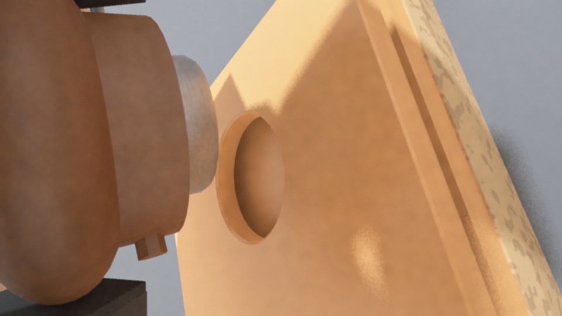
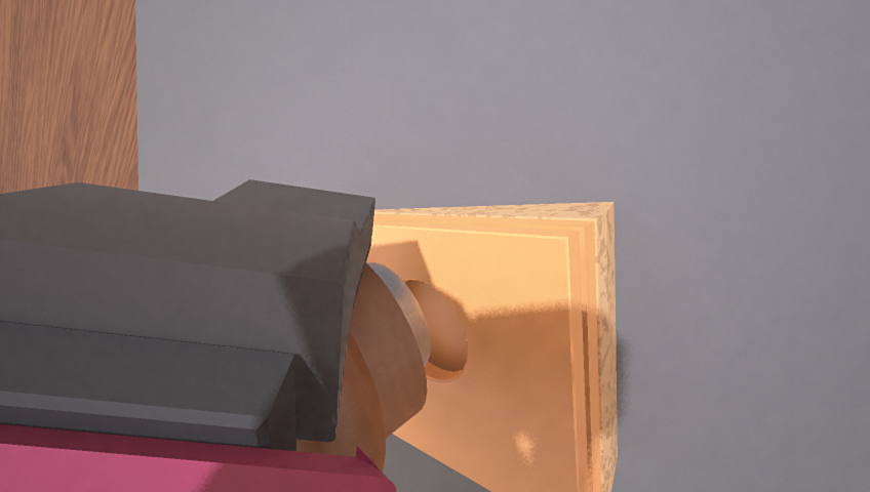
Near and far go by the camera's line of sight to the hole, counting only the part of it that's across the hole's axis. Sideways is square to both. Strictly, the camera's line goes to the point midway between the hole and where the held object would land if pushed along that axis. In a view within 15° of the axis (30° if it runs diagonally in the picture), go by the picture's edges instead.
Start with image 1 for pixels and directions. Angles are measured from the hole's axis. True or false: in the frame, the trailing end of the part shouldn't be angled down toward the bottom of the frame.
True

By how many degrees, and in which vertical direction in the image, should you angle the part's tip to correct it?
8.3° down

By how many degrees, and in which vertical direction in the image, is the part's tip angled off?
8.3° up

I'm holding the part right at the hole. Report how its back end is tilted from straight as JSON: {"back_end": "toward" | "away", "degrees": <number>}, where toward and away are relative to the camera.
{"back_end": "away", "degrees": 4.7}

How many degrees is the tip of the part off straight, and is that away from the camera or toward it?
4.7°, toward the camera

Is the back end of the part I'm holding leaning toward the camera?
No.

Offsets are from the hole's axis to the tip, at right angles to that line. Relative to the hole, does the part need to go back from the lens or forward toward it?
Forward toward the lens, 1 mm.

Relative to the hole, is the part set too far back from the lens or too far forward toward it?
Too far back from the lens, 1 mm.

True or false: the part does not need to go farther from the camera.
True

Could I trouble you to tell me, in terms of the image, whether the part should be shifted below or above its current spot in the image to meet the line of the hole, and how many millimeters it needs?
Below, 12 mm

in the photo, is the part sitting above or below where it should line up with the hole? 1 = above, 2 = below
1

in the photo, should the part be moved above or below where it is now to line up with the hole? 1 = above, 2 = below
2
